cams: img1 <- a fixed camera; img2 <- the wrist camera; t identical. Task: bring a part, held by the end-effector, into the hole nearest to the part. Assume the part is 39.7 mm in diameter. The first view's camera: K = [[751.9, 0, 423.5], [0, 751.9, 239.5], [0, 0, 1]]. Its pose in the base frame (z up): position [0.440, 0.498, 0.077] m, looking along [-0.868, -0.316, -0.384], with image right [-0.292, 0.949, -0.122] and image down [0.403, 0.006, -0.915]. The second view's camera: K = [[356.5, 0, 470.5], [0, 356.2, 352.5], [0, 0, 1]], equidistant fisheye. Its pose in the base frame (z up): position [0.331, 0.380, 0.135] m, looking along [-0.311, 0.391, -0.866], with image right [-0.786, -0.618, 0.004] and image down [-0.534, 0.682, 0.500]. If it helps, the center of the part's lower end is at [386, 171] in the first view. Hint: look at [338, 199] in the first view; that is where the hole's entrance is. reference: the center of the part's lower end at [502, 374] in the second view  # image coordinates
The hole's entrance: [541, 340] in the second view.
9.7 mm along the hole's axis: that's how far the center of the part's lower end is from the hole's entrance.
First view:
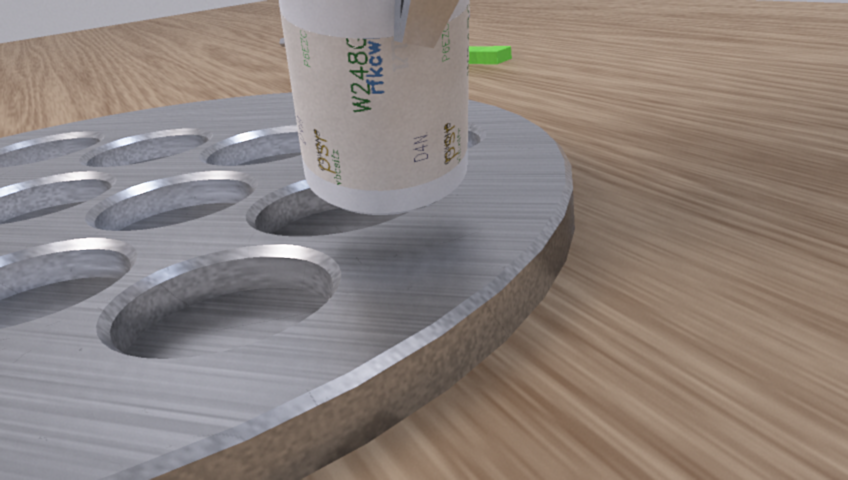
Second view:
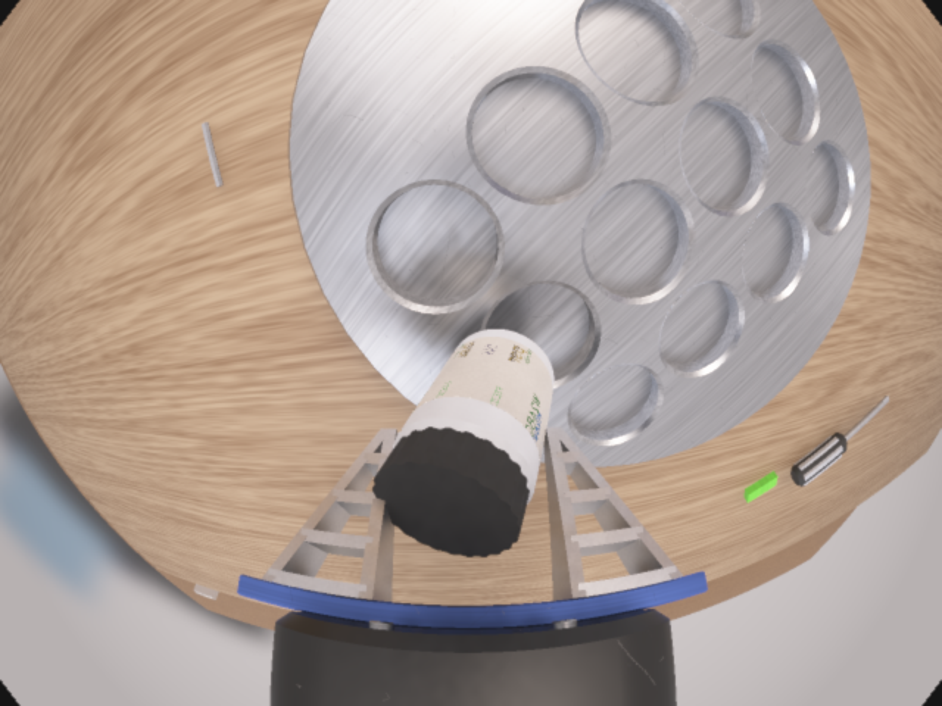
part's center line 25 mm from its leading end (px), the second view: [485, 415]
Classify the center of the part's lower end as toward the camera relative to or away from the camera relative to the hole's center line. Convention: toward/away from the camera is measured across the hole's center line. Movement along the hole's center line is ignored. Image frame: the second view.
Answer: away
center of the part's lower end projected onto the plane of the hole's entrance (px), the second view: [500, 361]
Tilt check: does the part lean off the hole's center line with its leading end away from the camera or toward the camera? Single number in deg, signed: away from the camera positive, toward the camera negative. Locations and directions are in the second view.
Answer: 5
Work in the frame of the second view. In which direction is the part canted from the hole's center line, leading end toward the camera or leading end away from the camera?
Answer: away
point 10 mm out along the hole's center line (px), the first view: [332, 163]
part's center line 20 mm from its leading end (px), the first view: [381, 98]
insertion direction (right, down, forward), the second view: [0.00, -0.50, 0.87]
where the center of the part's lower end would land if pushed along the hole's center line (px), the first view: [392, 208]
